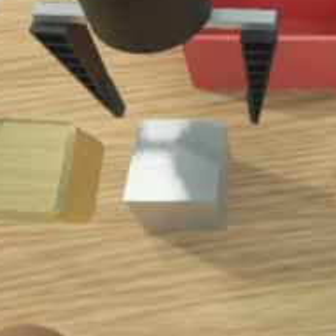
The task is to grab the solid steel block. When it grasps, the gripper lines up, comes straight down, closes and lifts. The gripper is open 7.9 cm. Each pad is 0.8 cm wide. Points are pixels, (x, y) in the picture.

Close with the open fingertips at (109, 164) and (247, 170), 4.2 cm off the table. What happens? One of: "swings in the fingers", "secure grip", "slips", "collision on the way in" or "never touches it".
secure grip
